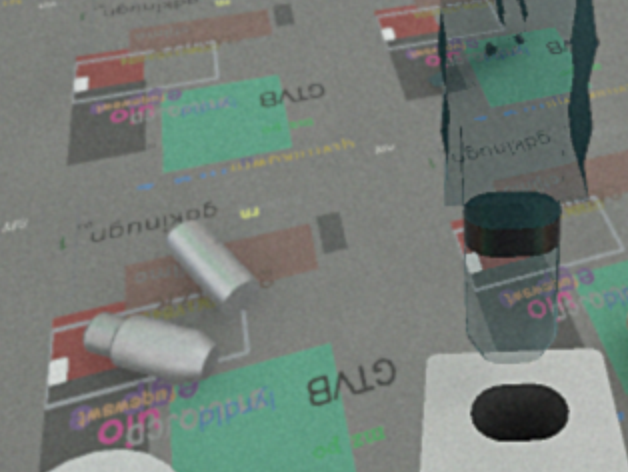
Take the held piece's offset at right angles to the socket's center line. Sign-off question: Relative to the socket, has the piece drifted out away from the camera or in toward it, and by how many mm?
Out away from the camera, 1.2 mm
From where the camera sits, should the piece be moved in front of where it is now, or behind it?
in front
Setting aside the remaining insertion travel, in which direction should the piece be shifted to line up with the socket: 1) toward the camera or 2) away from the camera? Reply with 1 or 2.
1
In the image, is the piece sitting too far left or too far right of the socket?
Left
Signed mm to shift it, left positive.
-0.7 mm
